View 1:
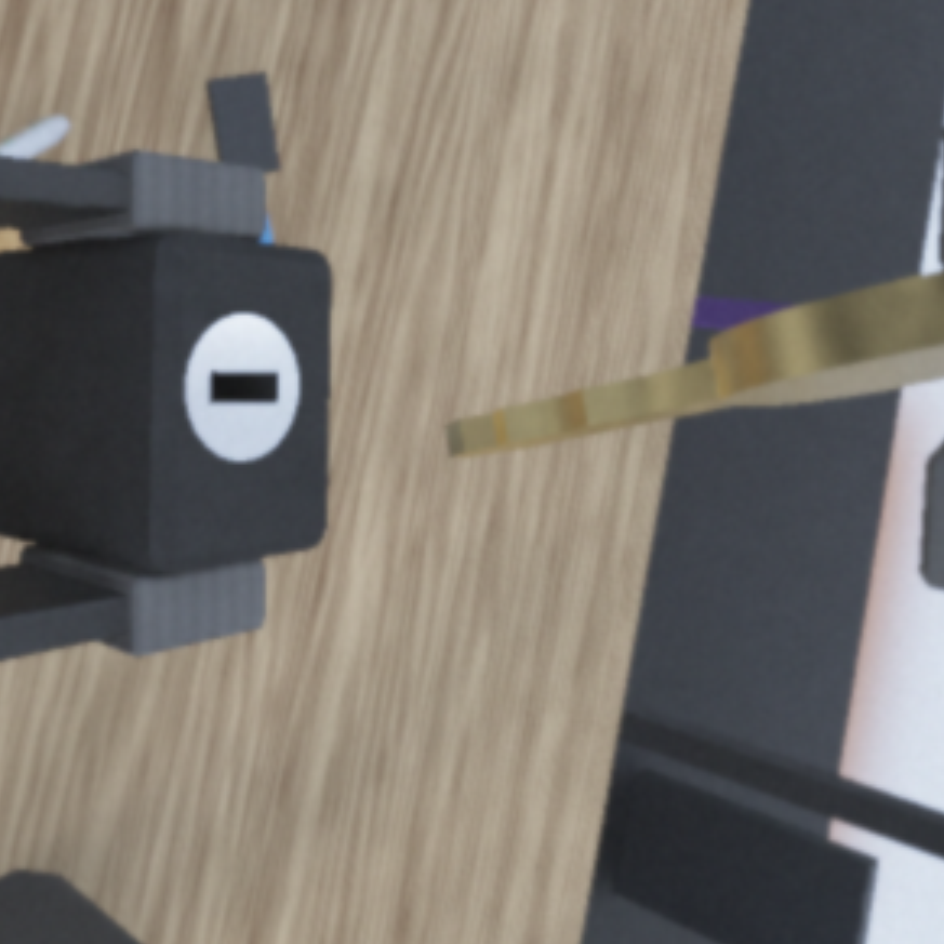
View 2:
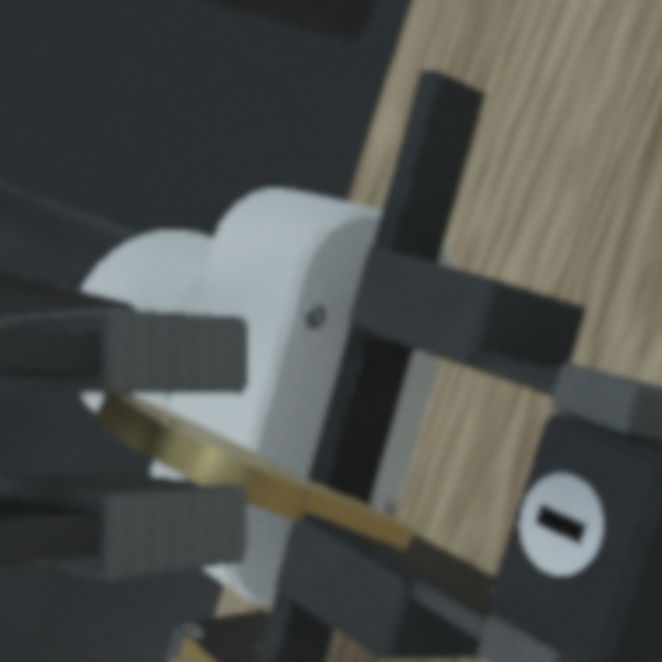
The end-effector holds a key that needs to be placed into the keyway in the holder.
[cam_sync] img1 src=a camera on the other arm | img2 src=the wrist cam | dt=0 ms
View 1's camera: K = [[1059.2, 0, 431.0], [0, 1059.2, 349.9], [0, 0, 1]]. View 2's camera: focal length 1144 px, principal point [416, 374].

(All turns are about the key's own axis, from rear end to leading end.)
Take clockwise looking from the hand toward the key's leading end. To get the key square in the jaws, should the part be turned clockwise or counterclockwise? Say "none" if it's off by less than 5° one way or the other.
Counterclockwise
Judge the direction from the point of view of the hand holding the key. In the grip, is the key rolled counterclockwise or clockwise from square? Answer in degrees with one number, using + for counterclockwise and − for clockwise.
-18
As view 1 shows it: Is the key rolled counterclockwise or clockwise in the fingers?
Clockwise
